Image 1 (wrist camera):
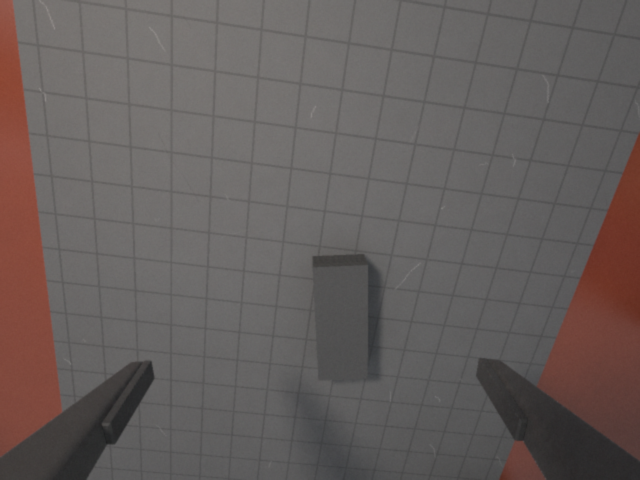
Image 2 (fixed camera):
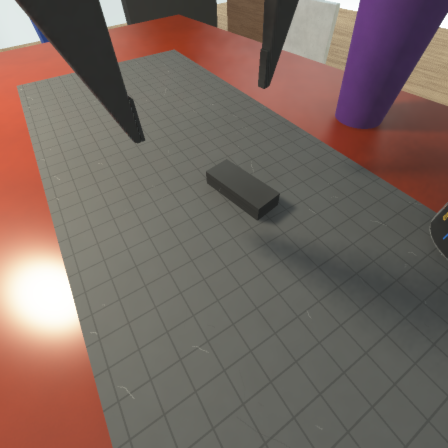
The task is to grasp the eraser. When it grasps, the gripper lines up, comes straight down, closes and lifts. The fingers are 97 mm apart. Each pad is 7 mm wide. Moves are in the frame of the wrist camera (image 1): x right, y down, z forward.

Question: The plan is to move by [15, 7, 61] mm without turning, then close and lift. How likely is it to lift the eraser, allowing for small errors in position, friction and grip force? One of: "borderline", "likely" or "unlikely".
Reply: borderline

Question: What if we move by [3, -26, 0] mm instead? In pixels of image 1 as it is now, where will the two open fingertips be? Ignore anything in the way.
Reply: [162, 280] and [485, 278]

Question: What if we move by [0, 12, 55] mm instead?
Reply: [209, 352] and [424, 351]

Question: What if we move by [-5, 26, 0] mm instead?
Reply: [135, 454] and [458, 451]

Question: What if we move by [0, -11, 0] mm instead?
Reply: [153, 330] and [476, 329]

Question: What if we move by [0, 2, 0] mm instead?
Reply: [153, 377] and [476, 374]

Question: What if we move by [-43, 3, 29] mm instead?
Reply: [73, 351] and [330, 349]

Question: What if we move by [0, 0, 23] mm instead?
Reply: [182, 346] and [449, 344]
